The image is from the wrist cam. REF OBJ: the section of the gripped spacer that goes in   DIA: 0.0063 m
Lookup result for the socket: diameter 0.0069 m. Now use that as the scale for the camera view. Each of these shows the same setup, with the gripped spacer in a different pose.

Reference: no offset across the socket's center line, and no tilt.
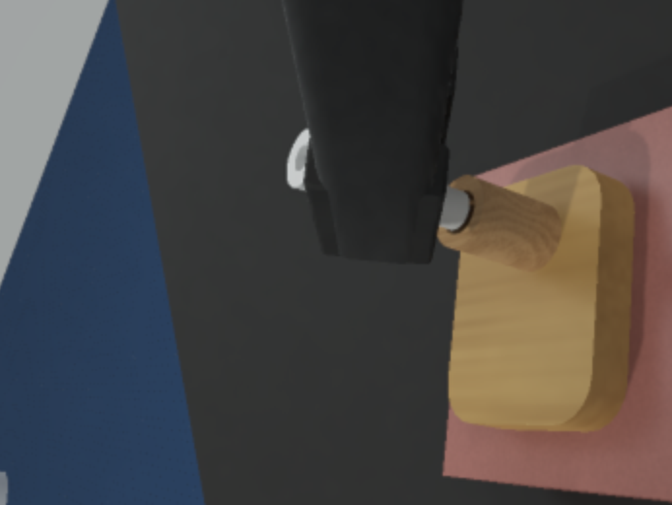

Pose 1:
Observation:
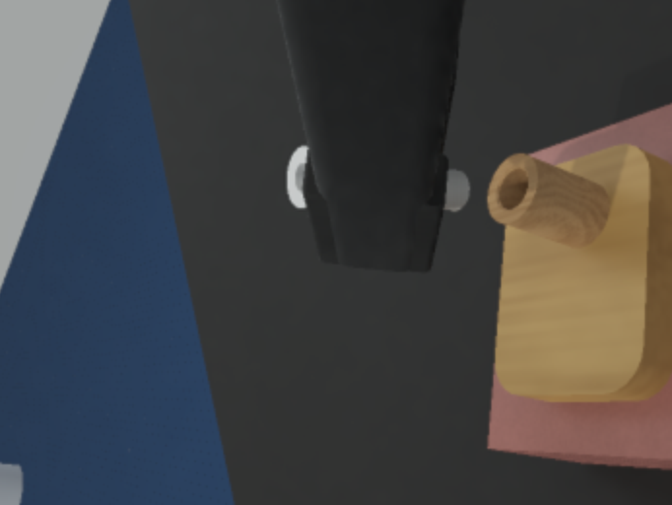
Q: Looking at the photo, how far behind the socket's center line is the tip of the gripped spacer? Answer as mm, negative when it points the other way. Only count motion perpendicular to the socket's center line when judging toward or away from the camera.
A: 0.5
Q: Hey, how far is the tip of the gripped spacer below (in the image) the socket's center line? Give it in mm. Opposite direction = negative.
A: 3.3
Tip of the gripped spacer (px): (456, 190)
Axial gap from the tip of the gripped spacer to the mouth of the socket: 9.7 mm

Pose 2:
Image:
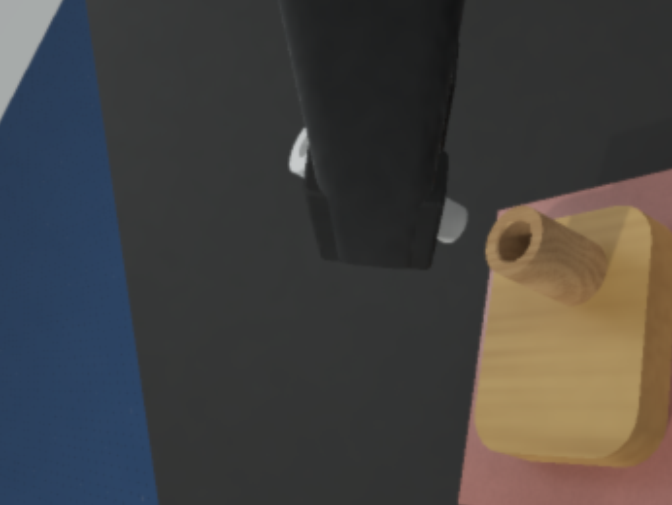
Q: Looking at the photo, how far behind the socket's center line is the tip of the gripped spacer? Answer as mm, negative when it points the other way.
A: 3.5
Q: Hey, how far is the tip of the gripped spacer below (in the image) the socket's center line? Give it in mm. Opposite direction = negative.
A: 2.0
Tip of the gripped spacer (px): (453, 224)
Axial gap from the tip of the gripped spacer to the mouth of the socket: 9.4 mm
